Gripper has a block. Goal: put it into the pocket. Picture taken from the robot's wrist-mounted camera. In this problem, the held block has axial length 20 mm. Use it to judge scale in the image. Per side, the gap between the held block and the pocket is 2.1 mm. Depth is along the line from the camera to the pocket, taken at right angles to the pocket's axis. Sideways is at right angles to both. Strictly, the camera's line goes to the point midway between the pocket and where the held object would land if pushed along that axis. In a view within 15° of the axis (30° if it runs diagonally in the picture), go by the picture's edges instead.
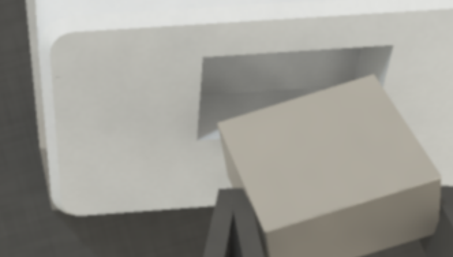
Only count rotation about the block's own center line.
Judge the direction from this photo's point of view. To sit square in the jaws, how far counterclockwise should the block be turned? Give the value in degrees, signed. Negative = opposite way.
-13
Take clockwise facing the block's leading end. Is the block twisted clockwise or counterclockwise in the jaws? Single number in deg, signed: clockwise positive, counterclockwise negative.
+13
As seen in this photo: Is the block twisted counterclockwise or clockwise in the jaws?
Counterclockwise
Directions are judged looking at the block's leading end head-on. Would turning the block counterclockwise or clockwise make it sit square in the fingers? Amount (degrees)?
13° counterclockwise
